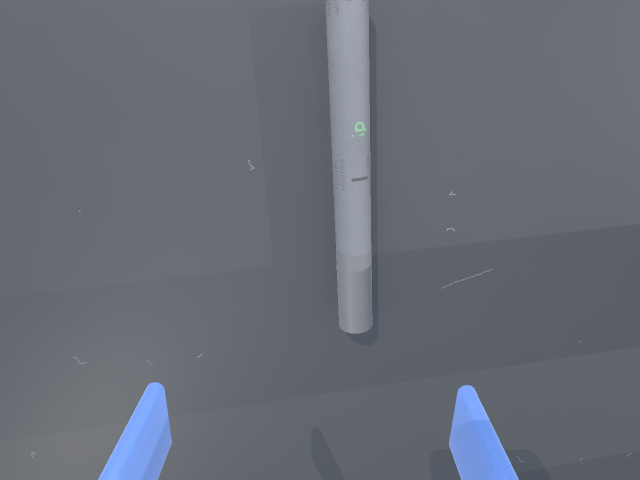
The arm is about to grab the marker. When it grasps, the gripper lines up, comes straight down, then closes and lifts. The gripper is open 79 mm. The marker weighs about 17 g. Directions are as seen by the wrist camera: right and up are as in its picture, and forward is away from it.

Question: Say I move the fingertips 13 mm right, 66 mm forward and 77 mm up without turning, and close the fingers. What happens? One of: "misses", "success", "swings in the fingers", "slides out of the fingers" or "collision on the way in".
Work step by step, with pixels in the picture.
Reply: Open fingertips: [252, 173] and [435, 175]
Their height above the table: 6 mm
Way in: clear.
The fingers overlap it by 10 mm from their tips.
Width at the pads: 17 mm
Once gripped, the pads press on it head-on.
Weight: about 17 g
Center of mass: [351, 185], 4 mm horizontally from the middle of where it's gripped
The pads can hold that.
Answer: success

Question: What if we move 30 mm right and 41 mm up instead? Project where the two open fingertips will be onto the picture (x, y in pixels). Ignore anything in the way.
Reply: [276, 264] and [557, 268]

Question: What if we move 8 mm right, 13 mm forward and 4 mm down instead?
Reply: [210, 408] and [465, 410]

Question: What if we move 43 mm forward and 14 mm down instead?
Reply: [208, 405] and [417, 407]

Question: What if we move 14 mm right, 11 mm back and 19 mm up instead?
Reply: [211, 353] and [521, 356]

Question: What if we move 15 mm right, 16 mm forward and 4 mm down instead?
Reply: [235, 404] and [485, 407]
